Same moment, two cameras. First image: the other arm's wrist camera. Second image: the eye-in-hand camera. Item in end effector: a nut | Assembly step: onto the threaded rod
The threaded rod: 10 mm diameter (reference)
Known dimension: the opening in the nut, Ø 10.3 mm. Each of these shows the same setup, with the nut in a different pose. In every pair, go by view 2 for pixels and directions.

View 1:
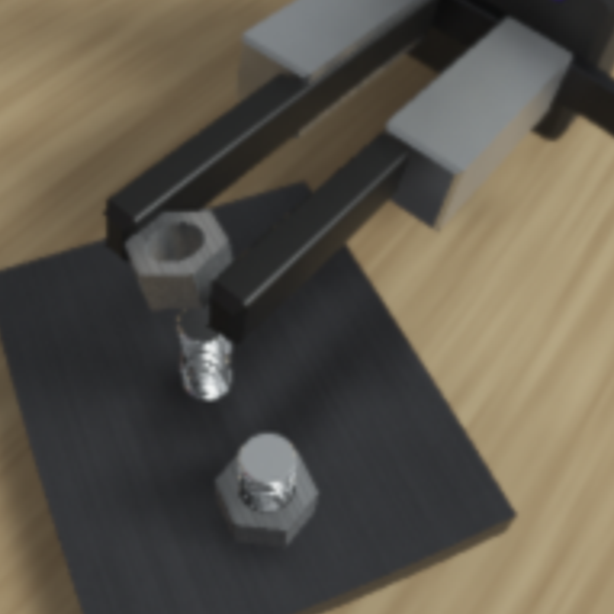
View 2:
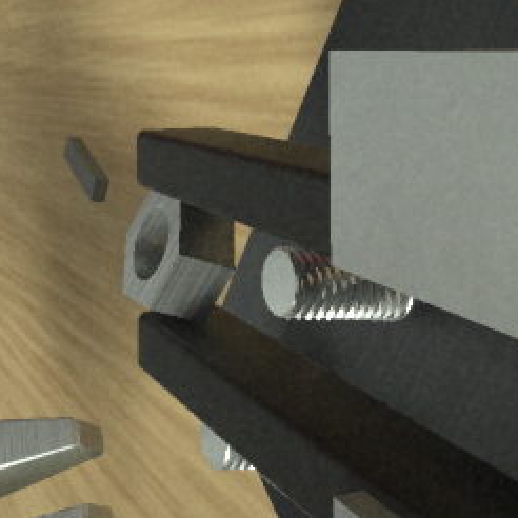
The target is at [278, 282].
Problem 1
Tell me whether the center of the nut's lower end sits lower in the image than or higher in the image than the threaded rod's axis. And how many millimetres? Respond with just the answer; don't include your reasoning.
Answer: higher, 2.9 mm
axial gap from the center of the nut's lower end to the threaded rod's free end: 11.5 mm

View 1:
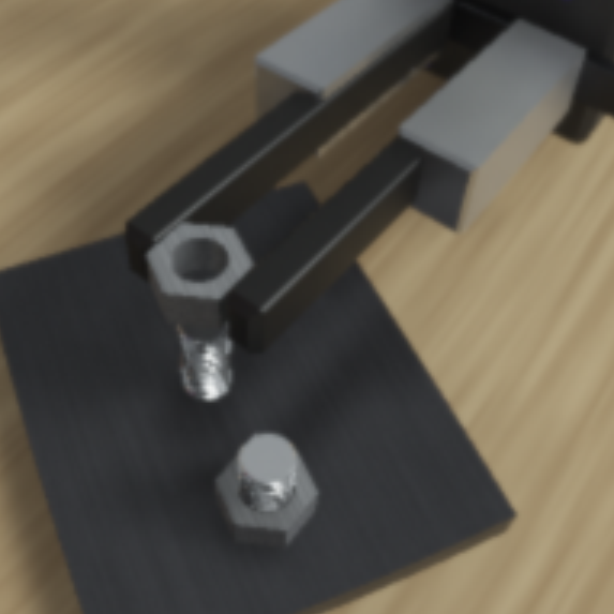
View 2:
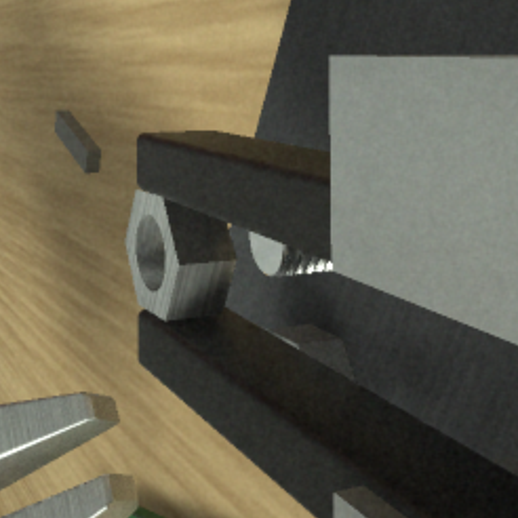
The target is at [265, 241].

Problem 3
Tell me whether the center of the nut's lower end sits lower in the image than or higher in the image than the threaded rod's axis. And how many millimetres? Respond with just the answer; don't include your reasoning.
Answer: 0.0 mm
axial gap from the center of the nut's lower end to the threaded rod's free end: 9.3 mm

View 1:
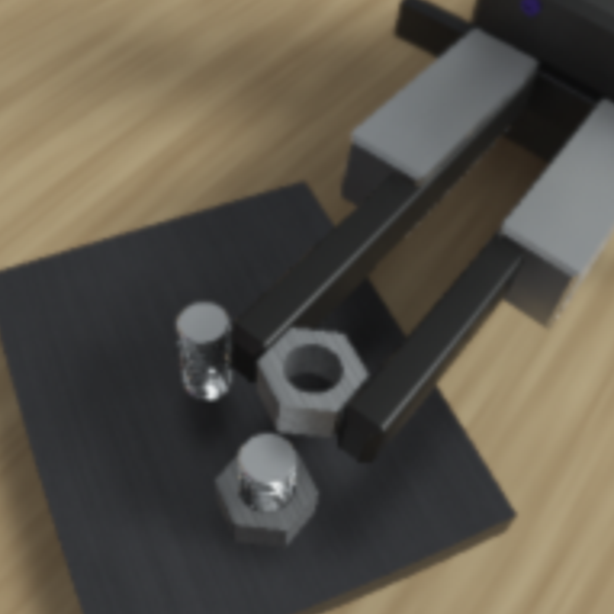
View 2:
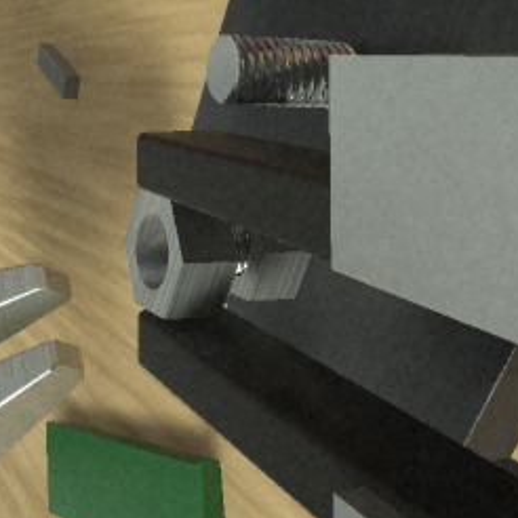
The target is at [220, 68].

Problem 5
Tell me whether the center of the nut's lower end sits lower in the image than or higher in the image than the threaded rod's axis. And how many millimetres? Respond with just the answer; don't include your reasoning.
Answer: lower, 25.0 mm
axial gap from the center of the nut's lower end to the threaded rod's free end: 0.5 mm

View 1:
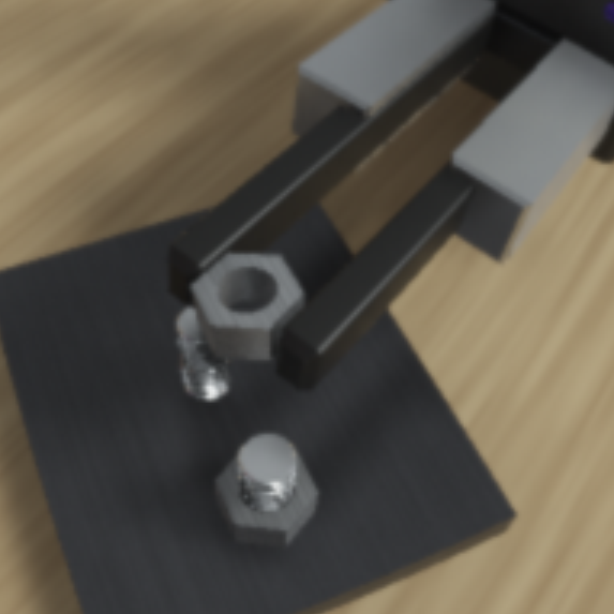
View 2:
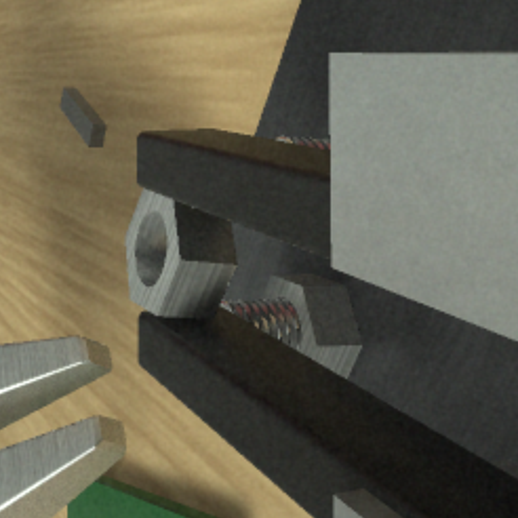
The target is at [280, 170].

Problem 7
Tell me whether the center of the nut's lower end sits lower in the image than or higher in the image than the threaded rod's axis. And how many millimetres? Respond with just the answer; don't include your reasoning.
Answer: lower, 11.5 mm
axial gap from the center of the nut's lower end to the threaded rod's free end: 10.6 mm

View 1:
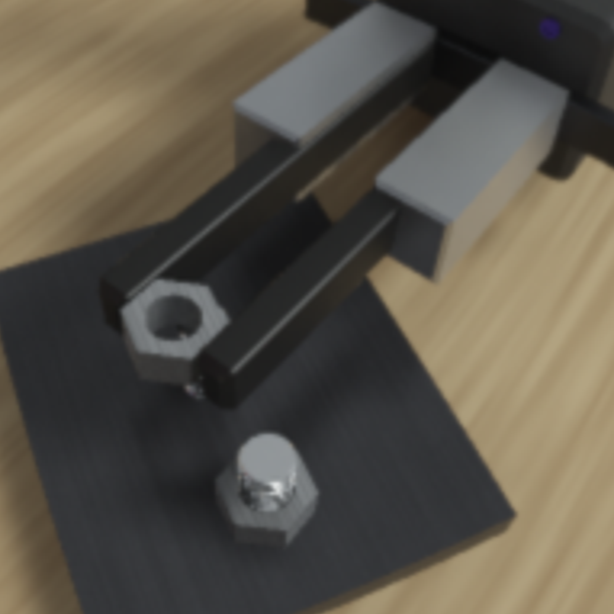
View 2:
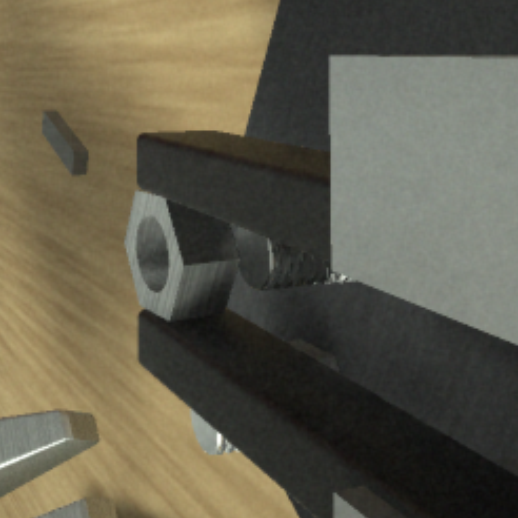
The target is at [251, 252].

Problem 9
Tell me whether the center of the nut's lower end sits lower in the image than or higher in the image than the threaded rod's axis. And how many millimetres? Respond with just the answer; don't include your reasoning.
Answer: higher, 1.3 mm
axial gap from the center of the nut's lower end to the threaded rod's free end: 2.1 mm
